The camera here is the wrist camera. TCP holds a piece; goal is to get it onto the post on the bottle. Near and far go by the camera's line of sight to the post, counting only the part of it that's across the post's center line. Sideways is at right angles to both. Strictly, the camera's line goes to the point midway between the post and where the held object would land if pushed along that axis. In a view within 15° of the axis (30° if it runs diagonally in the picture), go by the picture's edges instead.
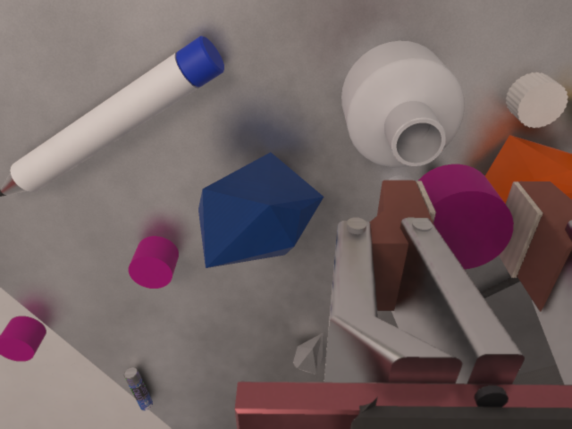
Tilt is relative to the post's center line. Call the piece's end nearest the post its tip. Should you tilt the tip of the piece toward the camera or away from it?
toward

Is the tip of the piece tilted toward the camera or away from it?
away
